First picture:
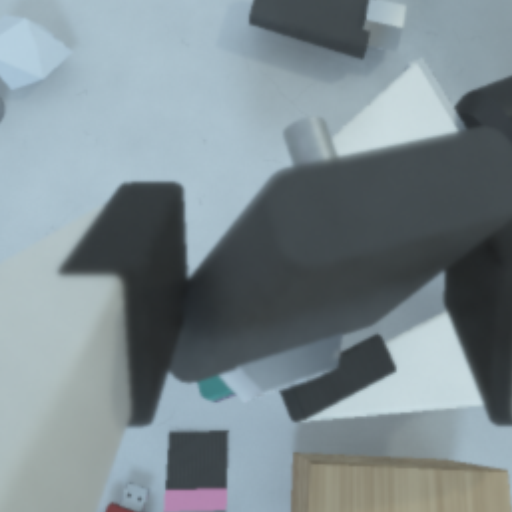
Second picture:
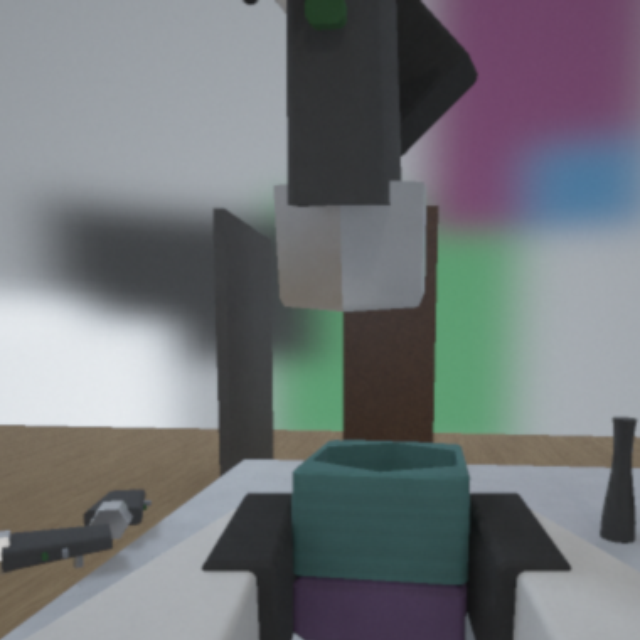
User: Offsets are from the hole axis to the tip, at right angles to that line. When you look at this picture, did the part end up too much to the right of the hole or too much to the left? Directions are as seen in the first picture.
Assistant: right

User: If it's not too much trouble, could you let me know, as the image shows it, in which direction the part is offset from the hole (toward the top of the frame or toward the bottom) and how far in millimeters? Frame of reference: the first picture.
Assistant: Toward the bottom of the frame, 4.9 mm

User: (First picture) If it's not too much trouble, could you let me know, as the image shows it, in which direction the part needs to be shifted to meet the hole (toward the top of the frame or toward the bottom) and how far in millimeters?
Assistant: Toward the top of the frame, 4.9 mm

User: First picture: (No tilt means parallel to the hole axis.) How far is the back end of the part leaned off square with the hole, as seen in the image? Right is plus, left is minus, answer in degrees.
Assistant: 11°

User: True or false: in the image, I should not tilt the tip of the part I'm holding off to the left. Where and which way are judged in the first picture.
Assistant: True

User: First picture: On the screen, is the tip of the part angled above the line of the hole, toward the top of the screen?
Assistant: No
